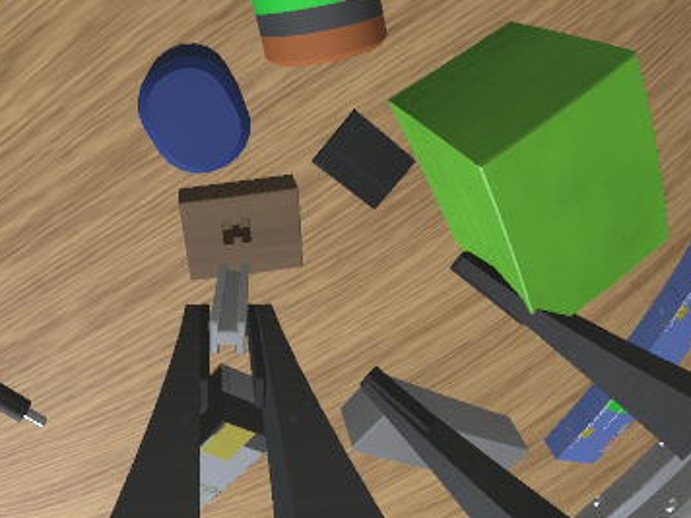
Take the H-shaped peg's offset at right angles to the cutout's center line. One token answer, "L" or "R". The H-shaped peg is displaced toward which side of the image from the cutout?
L
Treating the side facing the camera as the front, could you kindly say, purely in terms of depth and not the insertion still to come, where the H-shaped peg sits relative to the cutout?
Behind it
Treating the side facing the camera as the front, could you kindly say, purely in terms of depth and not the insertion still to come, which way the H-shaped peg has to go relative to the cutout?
Toward the front
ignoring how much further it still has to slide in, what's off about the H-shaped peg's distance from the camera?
it's too far
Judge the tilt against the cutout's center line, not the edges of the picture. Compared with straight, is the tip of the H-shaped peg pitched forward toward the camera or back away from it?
The tip is pitched back away from the camera.
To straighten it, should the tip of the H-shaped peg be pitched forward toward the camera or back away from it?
The tip should be pitched forward toward the camera.
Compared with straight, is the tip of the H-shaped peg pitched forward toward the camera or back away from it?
The tip is pitched back away from the camera.
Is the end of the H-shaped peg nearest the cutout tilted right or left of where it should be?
right
